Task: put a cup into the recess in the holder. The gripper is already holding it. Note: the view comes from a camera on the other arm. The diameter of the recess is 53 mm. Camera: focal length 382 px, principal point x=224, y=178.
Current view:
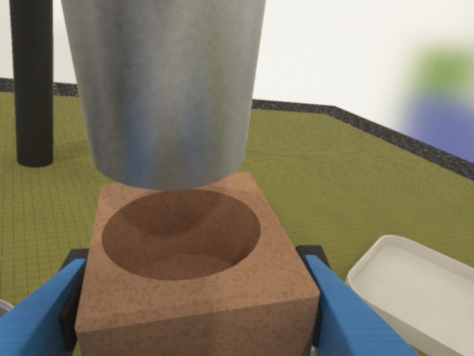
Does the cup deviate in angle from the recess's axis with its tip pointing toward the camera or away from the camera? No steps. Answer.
away
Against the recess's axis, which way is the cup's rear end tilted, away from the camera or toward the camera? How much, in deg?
toward, 5.6 degrees
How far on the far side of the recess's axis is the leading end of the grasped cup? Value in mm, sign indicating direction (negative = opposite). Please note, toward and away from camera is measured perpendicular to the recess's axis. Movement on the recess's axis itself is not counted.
8.7
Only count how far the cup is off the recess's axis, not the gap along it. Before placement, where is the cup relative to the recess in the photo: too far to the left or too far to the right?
It's too far to the left.
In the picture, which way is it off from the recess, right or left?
left
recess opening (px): x=182, y=226
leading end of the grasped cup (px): x=169, y=148
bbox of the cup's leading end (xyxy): [91, 117, 244, 190]
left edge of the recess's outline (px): x=102, y=232
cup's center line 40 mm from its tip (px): x=166, y=18
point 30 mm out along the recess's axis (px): x=177, y=143
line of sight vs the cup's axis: 62.0 degrees
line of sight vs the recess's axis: 55.9 degrees
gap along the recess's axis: 25.1 mm
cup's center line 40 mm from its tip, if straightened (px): x=160, y=16
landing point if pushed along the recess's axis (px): x=174, y=213
